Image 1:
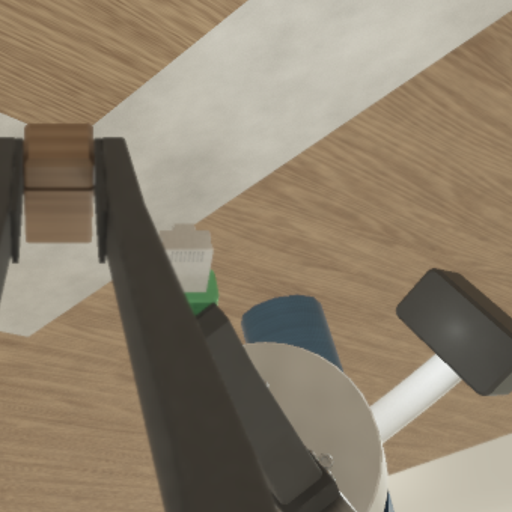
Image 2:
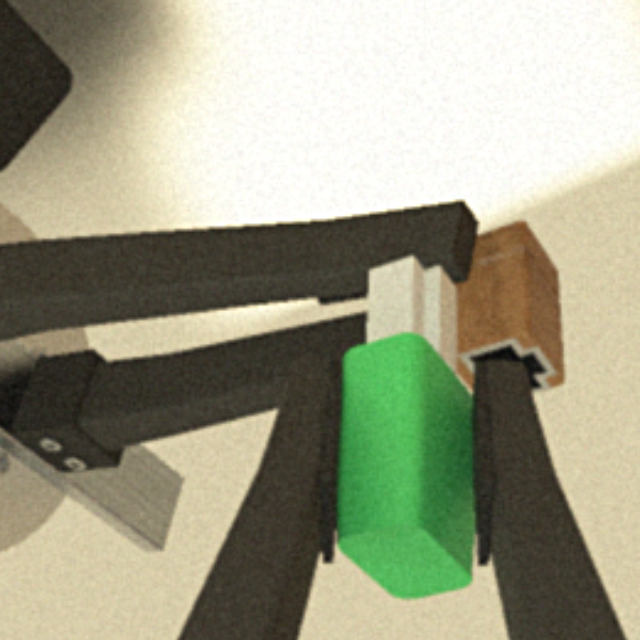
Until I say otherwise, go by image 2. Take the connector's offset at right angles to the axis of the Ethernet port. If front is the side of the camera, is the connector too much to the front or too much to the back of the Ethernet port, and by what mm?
Too much to the front, 26 mm.
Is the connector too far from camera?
No
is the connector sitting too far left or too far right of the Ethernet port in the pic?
too far left
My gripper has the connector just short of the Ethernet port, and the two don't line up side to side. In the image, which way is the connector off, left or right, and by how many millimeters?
Left, 14 mm
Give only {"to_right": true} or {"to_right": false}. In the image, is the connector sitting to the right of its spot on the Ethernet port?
{"to_right": false}
